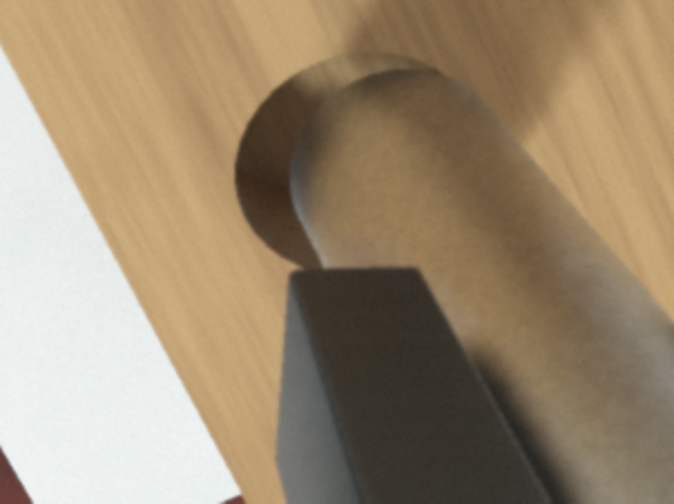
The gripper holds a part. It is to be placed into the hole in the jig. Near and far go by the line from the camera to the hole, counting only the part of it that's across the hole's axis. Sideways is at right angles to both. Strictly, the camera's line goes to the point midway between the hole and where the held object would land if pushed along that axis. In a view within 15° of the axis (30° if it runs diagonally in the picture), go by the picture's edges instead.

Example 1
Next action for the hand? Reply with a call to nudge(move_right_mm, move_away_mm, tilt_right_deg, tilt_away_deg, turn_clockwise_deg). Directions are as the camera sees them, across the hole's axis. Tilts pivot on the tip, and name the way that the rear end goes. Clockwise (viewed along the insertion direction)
nudge(-2.4, -1.5, -2, 3, 0)
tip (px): (398, 171)
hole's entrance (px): (359, 165)
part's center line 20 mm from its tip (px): (513, 340)
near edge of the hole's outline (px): (302, 69)
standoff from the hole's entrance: 0.7 mm
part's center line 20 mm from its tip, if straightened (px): (512, 358)
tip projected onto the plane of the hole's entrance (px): (395, 165)
